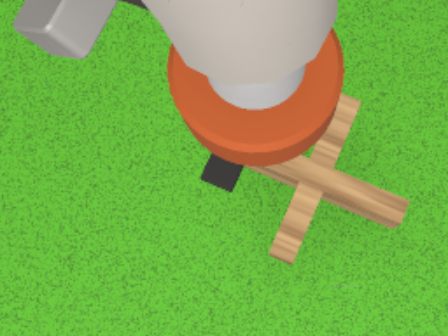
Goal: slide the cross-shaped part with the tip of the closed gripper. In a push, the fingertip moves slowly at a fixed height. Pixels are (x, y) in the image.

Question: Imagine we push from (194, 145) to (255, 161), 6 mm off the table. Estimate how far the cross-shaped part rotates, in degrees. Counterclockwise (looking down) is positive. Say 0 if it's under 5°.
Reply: 0
